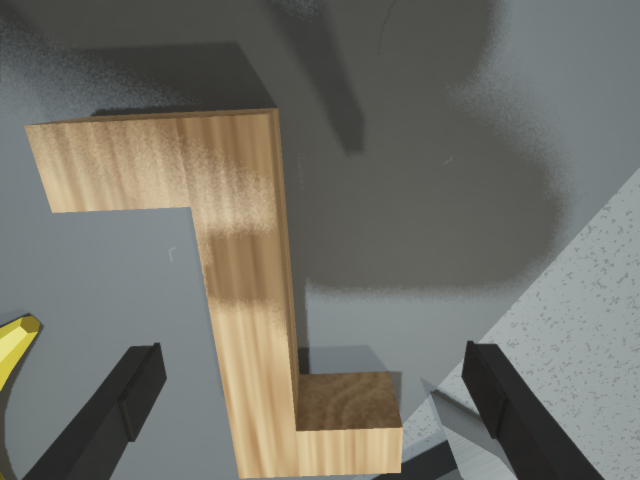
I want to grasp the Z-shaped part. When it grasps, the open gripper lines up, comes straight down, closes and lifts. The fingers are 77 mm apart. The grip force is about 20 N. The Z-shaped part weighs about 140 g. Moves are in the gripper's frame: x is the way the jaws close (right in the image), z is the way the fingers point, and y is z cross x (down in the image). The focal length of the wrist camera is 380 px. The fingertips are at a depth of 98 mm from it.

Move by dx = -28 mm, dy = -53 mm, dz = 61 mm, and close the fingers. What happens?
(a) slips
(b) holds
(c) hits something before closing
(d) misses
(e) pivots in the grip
c

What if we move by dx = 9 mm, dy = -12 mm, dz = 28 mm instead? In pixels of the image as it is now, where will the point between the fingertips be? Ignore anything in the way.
(343, 268)

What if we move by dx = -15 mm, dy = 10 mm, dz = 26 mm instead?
(271, 333)

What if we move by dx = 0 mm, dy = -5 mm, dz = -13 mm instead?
(313, 380)

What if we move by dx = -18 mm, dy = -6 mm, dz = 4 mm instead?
(246, 330)

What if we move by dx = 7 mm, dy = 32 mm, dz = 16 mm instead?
(337, 406)

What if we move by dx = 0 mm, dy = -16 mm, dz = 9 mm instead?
(313, 287)
